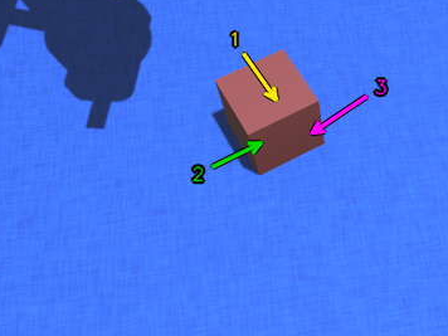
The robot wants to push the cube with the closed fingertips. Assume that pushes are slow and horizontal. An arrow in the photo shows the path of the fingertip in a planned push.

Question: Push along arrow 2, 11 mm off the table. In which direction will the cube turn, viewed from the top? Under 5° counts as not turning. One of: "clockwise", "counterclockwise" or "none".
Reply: counterclockwise
